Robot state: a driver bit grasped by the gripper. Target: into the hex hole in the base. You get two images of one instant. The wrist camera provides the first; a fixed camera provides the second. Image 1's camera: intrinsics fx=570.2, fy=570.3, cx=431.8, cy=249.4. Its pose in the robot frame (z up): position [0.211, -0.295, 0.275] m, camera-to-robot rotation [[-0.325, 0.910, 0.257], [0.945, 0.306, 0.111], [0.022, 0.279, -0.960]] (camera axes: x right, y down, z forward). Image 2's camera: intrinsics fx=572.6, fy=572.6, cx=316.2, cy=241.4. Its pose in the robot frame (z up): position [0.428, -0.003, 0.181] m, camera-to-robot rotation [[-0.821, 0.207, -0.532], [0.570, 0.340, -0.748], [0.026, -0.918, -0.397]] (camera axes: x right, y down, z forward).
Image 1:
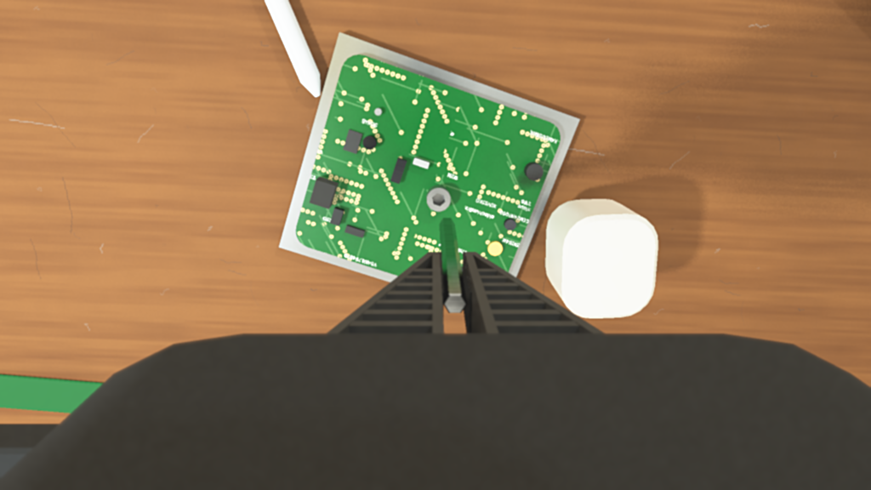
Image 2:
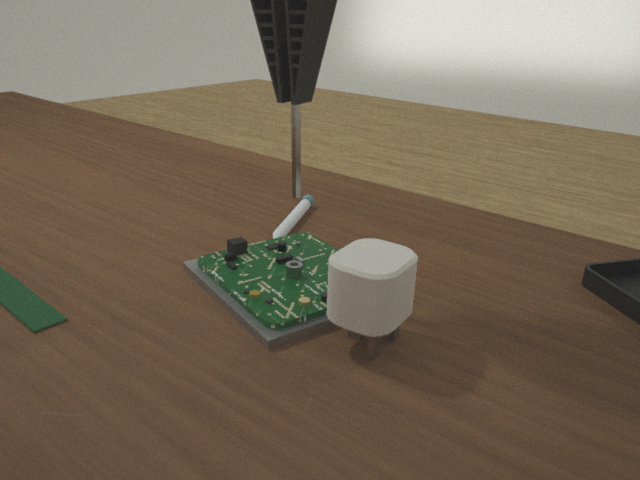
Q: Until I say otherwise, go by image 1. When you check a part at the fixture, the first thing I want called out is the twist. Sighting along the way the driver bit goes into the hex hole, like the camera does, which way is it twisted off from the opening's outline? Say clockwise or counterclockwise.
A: counterclockwise
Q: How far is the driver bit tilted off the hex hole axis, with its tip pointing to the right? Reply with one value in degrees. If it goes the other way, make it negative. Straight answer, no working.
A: 1
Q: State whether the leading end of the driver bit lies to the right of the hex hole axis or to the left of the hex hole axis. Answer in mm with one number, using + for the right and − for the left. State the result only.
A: 2
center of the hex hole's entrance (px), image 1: (438, 199)
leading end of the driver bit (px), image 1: (446, 224)
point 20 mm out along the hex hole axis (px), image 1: (440, 209)
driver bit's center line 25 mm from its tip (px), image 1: (448, 242)
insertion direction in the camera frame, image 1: [-0.02, -0.28, 0.96]
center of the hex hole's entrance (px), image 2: (294, 264)
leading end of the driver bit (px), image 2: (296, 197)
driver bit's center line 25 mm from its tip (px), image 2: (296, 155)
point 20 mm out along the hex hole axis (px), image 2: (294, 234)
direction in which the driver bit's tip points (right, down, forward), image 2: [0.00, 0.92, 0.39]
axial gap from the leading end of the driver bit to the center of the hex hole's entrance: 44 mm
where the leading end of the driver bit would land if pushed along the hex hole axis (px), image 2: (295, 265)
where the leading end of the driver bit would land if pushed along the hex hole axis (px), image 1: (442, 200)
